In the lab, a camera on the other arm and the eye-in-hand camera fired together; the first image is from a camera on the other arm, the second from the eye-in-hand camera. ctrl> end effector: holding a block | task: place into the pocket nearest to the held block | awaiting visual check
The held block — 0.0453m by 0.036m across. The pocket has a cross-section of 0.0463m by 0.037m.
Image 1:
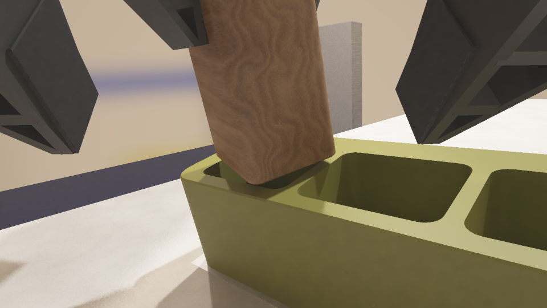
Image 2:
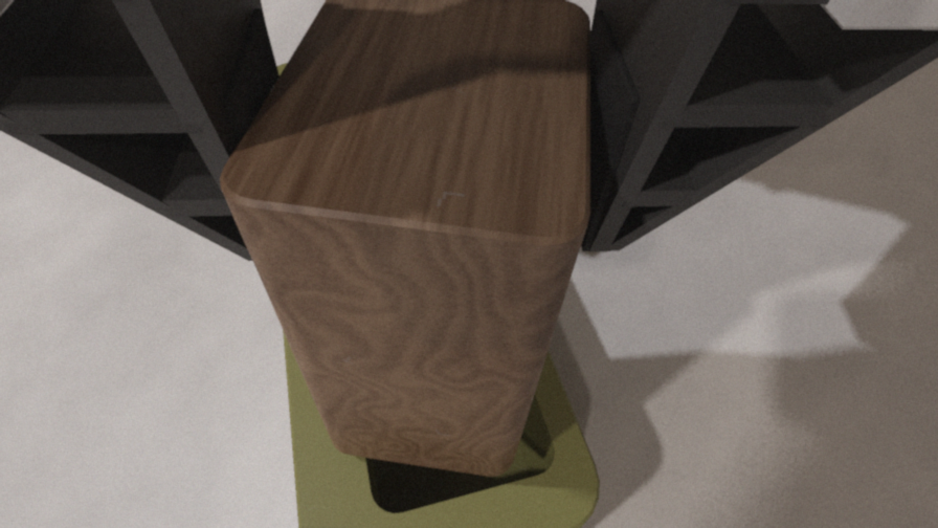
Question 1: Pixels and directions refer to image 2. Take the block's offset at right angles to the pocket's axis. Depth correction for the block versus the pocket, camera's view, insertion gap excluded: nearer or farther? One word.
nearer
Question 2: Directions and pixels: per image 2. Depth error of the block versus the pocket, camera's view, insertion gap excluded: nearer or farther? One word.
farther
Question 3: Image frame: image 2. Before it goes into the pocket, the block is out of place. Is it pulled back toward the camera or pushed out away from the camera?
Pushed out
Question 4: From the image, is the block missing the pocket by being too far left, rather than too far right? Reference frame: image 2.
Yes
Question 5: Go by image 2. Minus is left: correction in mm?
1 mm
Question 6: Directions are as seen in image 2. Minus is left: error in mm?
-1 mm
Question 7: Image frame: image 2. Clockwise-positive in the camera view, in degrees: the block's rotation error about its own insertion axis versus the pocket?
23°
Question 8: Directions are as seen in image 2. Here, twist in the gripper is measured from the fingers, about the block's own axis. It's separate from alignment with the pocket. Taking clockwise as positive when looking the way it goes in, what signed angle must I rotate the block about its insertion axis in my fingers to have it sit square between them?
-12°
